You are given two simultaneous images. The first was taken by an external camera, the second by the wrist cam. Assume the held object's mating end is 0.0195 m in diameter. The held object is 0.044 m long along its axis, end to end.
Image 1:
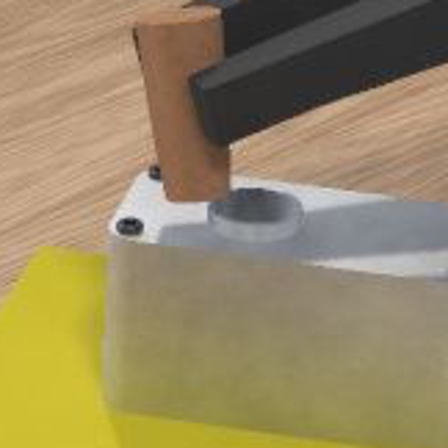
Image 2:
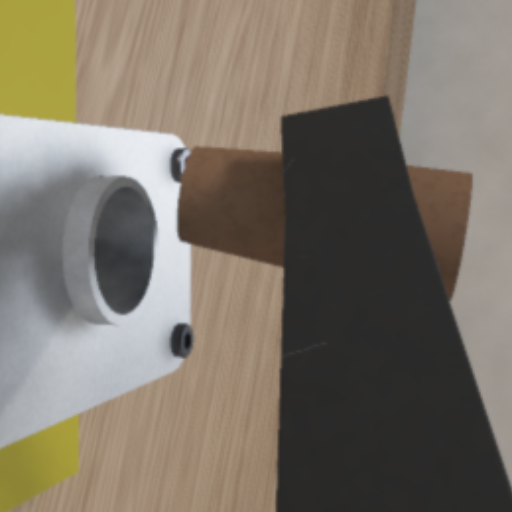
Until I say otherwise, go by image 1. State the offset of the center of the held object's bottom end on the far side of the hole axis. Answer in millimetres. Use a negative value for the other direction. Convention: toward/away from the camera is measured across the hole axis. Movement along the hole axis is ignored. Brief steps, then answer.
Image 1: tip at (198, 194), hole at (255, 205)
Image 2: tip at (189, 194), hole at (126, 250)
Let g be the gap along the axis, d the offset away from image 1's camera, and s the offset to the right in image 1
s ≈ -14.1 mm
In image 1 it looks 1.8 mm out along the axis: 0.9 g + 0.43 d + 0.01 s = 1.8
In image 2 it looks -9.7 mm across the axis (down is positive): 0.97 d + 0.26 s = -9.7
Solving: g = 5.1 mm, d = -6.2 mm
So: -6.2
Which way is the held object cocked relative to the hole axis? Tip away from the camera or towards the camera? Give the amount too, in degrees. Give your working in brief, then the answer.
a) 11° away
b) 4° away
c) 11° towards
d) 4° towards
If it were straight, the held object would be seen about 65° from end-on
It's seen about 76° from end-on
Its tail end leans 76 - 65 = 11° away from the camera, so its tip points towards the camera
So: c
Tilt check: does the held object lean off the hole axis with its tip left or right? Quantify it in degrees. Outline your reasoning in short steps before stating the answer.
Tip at (198, 194)
30 mm back along its center line: (184, 73)
If it were straight, that would be at (204, 80)
The difference has a component of 20.7 px left
At about 4.19 px/mm, that's 20.7 / 4.19 = 4.9 mm
Its tail end leans asin(4.9 / 30) = 9° that way, so its tip points right
So: 9° right
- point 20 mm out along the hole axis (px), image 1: (260, 130)
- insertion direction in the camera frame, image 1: [-0.08, 0.94, 0.33]
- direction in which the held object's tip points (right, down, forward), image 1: [0.10, 0.98, 0.16]
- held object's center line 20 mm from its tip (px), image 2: (308, 213)
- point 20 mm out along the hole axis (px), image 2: (246, 254)
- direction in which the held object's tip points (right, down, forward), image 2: [-0.97, -0.16, 0.16]
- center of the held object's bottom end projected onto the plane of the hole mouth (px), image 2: (161, 194)
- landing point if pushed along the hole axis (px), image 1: (197, 213)
